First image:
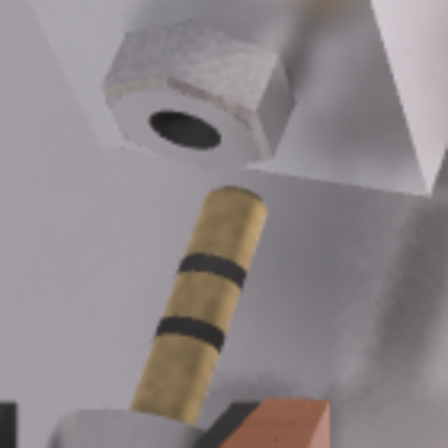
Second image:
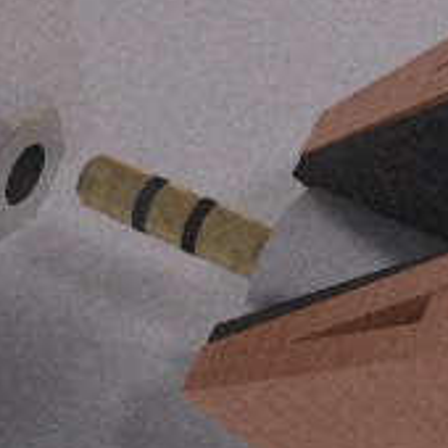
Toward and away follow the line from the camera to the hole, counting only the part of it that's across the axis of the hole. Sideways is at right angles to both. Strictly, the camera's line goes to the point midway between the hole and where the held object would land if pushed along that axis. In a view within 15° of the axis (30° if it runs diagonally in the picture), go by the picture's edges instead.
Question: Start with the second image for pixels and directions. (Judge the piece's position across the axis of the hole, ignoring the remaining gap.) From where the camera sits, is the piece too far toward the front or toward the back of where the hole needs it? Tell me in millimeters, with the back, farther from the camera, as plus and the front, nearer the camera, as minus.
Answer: +4.1 mm
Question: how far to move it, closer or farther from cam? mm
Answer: closer, 4.1 mm
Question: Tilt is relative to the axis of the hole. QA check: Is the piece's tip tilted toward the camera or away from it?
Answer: The tip is tilted 3° toward the camera.
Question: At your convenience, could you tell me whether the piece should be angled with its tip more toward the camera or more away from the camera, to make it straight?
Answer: Away
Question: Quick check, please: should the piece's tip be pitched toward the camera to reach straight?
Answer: No
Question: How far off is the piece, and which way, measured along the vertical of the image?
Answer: 1.5 mm toward the top
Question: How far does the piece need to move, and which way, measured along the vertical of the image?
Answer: 1.5 mm toward the bottom
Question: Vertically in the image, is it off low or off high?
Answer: High
